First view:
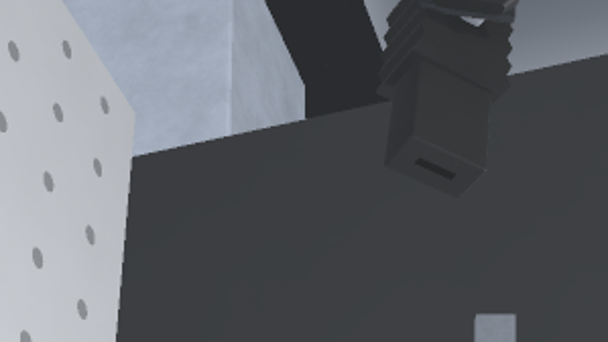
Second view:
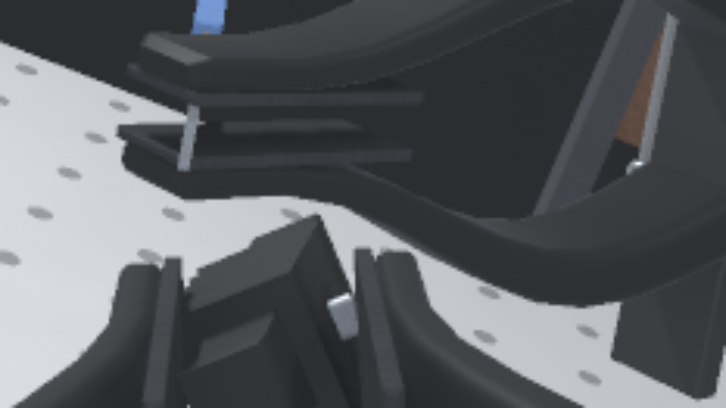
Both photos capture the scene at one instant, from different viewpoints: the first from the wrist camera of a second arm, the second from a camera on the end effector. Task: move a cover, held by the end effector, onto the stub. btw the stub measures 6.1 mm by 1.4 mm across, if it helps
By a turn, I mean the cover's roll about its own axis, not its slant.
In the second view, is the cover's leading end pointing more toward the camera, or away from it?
Away
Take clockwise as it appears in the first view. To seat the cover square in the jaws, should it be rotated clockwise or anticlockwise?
Anticlockwise
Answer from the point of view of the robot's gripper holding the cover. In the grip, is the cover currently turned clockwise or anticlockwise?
Anticlockwise
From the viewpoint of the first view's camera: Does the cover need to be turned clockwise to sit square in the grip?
No
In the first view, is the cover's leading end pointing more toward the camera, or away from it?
Toward
